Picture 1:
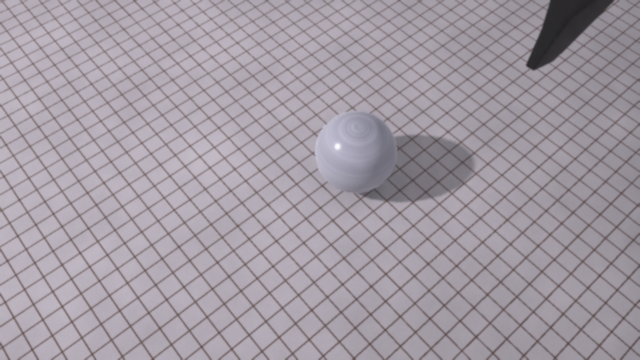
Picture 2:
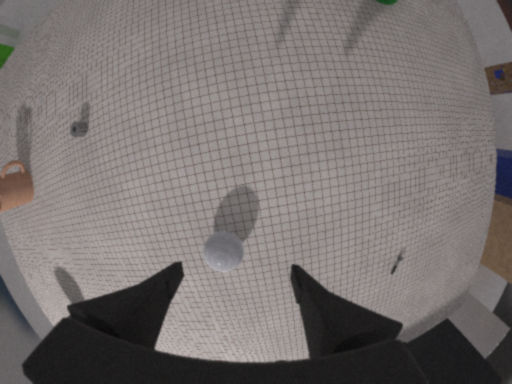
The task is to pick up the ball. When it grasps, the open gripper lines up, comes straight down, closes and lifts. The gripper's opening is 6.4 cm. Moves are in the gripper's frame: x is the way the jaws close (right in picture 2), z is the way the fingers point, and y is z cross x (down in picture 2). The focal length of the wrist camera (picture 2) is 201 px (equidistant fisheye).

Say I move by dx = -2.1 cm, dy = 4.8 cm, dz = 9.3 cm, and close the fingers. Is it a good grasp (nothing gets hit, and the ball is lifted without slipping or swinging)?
Yes

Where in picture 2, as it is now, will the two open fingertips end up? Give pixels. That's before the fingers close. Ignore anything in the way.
(197, 257) and (254, 259)

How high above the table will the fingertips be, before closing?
2.8 cm

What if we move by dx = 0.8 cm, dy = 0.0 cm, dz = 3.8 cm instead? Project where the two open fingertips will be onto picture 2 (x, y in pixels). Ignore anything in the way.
(208, 242) and (292, 242)

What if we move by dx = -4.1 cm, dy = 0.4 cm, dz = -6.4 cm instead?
(72, 330) and (200, 372)

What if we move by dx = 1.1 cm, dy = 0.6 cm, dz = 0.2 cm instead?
(201, 276) and (305, 277)

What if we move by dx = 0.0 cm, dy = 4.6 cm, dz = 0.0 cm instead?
(194, 319) and (284, 321)

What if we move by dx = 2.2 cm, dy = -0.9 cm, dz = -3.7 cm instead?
(204, 302) and (354, 296)

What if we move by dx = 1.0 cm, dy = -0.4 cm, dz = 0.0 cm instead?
(198, 264) and (307, 265)

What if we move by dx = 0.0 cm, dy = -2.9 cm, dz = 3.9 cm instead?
(195, 204) and (284, 205)

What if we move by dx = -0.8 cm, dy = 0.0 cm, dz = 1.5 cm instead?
(178, 255) and (274, 259)
